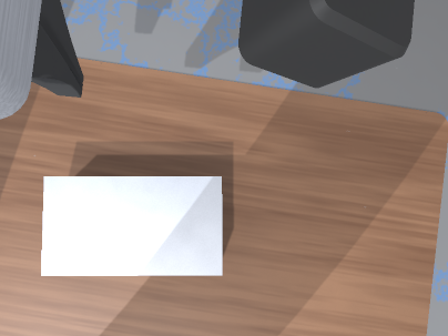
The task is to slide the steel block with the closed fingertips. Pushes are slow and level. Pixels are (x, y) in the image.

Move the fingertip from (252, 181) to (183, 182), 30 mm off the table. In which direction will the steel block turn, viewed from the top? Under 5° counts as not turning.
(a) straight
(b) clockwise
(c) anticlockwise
c
